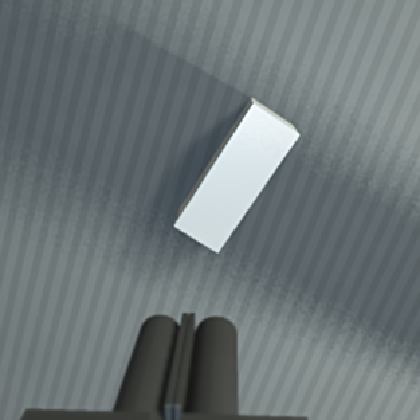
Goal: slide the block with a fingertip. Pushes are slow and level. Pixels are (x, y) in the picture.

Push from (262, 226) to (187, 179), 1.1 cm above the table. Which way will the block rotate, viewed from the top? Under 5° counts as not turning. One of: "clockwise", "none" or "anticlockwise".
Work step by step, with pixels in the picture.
In the picture, it goes mostly left.
The center of mass is at (234, 173).
The push's line passes below the center of mass.
Pushing left, below the center of mass, turns it clockwise.
Answer: clockwise
